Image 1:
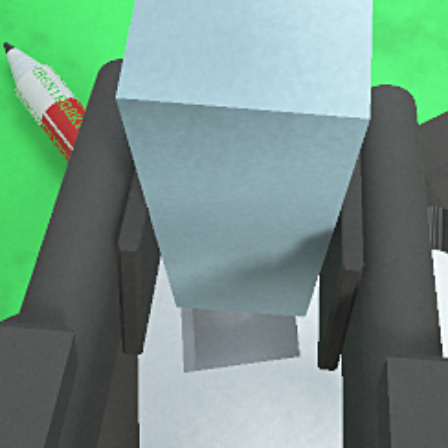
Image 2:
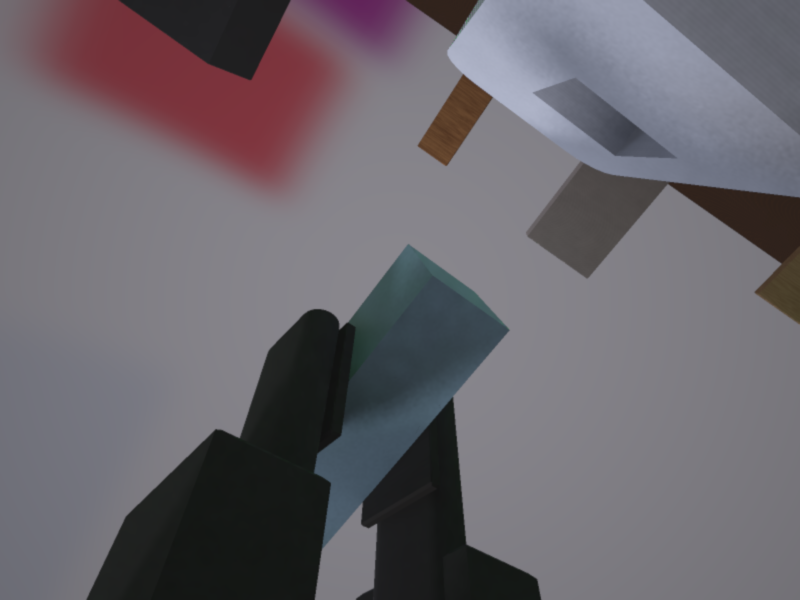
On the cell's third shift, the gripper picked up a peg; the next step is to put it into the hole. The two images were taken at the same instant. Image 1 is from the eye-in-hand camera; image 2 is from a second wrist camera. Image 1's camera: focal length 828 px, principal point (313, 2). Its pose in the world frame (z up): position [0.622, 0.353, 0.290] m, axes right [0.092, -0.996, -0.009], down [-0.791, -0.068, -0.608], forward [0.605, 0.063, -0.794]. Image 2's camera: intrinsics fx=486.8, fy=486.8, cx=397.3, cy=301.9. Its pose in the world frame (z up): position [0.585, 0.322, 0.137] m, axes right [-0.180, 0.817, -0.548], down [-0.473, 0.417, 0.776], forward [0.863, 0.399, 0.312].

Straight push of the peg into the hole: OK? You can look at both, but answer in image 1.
No. Swing the peg's rear end 4.3° to the left, pivoting on its leading end. Twist it 10.5° anticlockwise, as seen from its rear end. Move the peg 4.6 mm to the left. Then slide it straight in.
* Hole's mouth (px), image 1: (237, 304)
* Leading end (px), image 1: (247, 247)
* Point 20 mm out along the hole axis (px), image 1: (229, 278)
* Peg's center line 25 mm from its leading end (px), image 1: (249, 196)
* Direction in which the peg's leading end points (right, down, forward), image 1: [-0.08, 0.53, 0.84]
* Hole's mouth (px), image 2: (598, 122)
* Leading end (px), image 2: (456, 284)
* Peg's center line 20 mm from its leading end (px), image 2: (397, 357)
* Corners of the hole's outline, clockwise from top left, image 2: (532, 92), (575, 77), (677, 158), (615, 156)
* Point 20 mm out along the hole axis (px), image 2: (533, 212)
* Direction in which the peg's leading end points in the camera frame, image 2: [0.60, -0.77, -0.20]
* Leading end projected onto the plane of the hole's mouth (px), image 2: (581, 107)
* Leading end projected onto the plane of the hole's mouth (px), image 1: (260, 305)
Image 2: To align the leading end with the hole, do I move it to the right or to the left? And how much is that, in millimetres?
Right, 4.1 mm
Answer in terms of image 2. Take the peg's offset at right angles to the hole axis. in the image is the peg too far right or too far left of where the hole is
too far left
